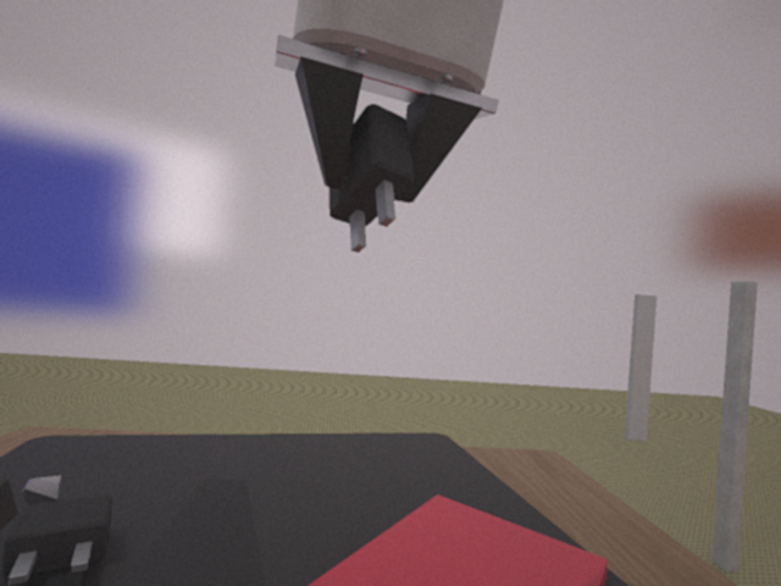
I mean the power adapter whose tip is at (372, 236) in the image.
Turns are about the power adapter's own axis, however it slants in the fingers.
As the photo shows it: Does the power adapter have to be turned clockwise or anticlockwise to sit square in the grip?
Anticlockwise
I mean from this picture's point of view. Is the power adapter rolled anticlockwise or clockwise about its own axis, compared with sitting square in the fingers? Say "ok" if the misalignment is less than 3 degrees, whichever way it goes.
Clockwise
